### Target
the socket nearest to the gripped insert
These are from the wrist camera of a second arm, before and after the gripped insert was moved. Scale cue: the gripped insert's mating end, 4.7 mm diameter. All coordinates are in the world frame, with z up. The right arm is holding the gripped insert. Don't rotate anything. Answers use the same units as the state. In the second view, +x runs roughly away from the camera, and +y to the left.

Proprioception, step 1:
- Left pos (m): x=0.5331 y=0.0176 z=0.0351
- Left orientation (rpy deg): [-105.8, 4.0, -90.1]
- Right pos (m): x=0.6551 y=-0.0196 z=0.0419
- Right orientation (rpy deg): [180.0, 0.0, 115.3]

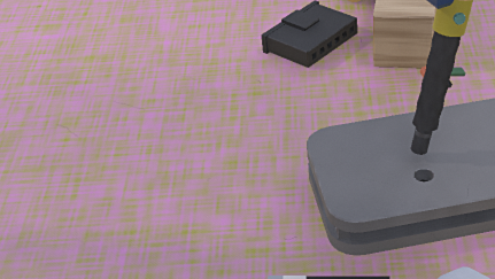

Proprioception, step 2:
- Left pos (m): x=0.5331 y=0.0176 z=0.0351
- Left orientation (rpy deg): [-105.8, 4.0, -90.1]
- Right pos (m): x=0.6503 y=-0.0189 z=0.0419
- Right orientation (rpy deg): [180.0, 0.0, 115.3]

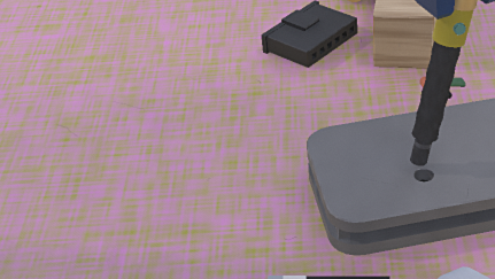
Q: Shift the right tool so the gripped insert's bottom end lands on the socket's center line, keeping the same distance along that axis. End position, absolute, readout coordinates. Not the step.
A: x=0.6473 y=-0.0201 z=0.0419
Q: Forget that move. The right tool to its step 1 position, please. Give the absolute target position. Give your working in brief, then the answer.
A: Now at x=0.6503 y=-0.0189 z=0.0419
Move by x=0.0048 y=-0.0007 z=0.0000
x: 0.6503 + 0.0048 = 0.6551
y: -0.0189 - 0.0007 = -0.0196
z: 0.0419 + 0.0000 = 0.0419
Final answer: x=0.6551 y=-0.0196 z=0.0419
